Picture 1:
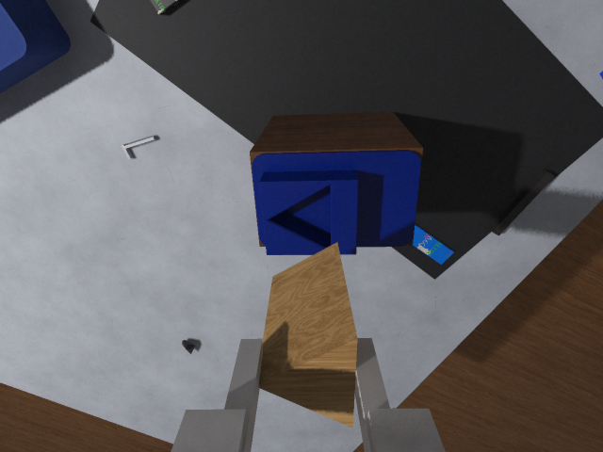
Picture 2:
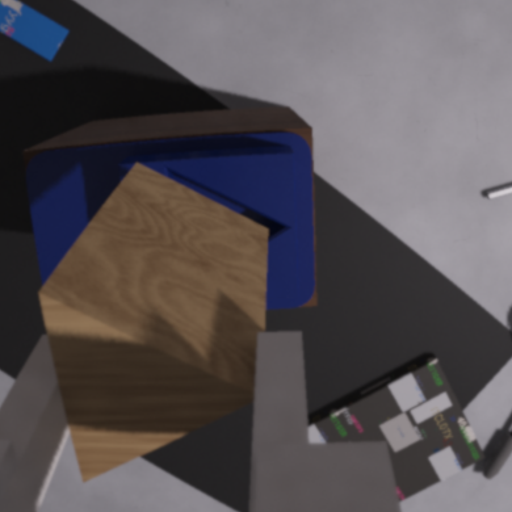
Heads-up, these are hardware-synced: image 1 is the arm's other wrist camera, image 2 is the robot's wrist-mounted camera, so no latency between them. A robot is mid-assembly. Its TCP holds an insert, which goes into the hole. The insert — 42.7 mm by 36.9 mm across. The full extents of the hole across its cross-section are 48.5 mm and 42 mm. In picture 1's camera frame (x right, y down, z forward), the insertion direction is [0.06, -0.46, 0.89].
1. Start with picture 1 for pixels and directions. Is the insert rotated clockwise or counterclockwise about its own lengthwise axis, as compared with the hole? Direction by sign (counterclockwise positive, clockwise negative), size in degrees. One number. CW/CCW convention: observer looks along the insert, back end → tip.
-1

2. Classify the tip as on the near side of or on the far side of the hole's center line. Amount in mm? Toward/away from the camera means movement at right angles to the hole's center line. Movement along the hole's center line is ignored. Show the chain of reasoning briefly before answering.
Picture 1: tip at (315, 276), hole at (309, 220)
Picture 2: tip at (184, 230), hole at (210, 232)
Let g be the gap along the axis, d the offset away from picture 1's camera, and s the offset to the right in picture 1
s ≈ 5.7 mm
In picture 1 it looks 31.9 mm out along the axis: 0.44 g + 0.9 d - 0.02 s = 31.9
In picture 2 it looks 1.0 mm out along the axis: 0.26 g - 0.95 d + 0.15 s = 1.0
Solving: g = 46.8 mm, d = 12.7 mm
Final answer: 12.7 mm to the far side

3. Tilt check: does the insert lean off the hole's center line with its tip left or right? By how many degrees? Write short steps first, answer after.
Tip at (315, 276)
50 mm back along its center line: (318, 330)
If it were straight, that would be at (312, 338)
The difference has a component of 5.3 px right
At about 2.2 px/mm, that's 5.3 / 2.2 = 2.4 mm
Its back end leans asin(2.4 / 50) = 3° that way, so its tip points left
Final answer: 3° left

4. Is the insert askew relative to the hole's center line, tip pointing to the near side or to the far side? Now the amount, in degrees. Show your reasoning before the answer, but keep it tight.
Tip at (315, 276)
50 mm back along its center line: (318, 330)
If it were straight, that would be at (312, 338)
The difference has a component of 8.6 px to the near side
At about 1.66 px/mm, that's 8.6 / 1.66 = 5.2 mm
Its back end leans asin(5.2 / 50) = 6° that way, so its tip points to the far side
Final answer: 6° to the far side
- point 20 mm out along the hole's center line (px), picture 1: (308, 234)
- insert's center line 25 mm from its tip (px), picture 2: (171, 265)
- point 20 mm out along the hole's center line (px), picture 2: (207, 247)
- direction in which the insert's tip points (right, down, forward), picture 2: [-0.02, -0.48, 0.88]
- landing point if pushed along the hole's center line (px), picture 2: (195, 198)
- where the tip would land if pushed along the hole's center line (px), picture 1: (317, 237)
